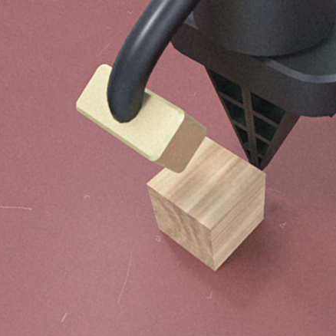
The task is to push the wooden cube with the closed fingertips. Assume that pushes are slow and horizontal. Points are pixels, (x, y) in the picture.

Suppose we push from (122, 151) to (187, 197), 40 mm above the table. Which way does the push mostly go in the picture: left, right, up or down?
right

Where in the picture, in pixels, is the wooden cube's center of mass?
(209, 202)

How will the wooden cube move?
It slides, and turns counterclockwise by about 20° (seen from above).
